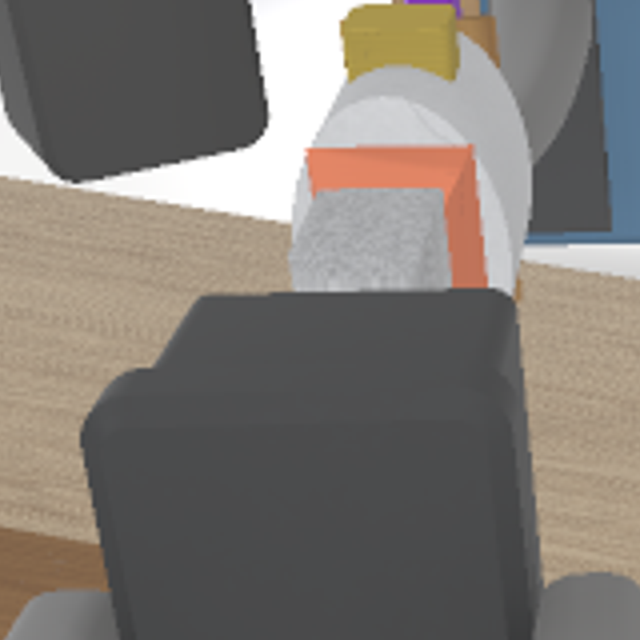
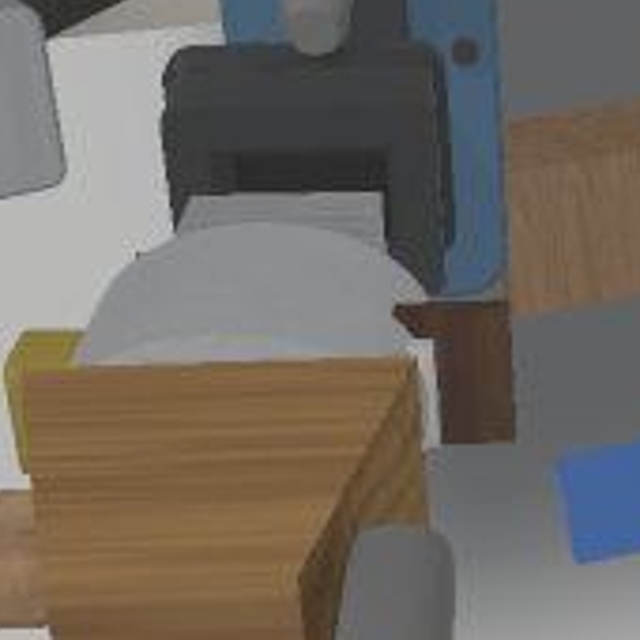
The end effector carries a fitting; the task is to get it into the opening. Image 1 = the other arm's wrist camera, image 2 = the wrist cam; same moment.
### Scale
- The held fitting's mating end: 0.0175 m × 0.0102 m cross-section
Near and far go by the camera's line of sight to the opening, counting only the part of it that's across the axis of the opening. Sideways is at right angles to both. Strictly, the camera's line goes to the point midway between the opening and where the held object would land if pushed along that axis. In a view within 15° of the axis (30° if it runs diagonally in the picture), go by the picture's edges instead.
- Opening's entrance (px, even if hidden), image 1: (378, 493)
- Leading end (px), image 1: (365, 371)
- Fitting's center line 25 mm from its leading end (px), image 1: (402, 263)
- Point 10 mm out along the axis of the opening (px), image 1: (396, 439)
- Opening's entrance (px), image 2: (306, 204)
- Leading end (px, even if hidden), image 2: (294, 238)
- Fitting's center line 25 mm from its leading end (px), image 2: (268, 326)
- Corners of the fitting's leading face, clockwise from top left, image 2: (209, 195), (369, 191), (377, 279), (220, 283)
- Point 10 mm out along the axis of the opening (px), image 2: (302, 232)
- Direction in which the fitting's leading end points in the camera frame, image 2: [-0.10, -0.49, 0.87]
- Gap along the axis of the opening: 25.6 mm
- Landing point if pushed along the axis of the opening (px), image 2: (306, 164)
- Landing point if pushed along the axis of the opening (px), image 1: (315, 500)
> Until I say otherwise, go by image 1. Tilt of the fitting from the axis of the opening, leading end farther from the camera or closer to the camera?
Farther
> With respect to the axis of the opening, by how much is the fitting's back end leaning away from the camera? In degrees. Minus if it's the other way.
-2
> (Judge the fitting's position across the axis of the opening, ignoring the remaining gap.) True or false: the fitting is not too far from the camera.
False
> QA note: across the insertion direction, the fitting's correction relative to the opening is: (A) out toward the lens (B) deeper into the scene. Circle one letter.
A
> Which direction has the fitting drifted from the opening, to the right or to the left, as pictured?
It has drifted to the left.
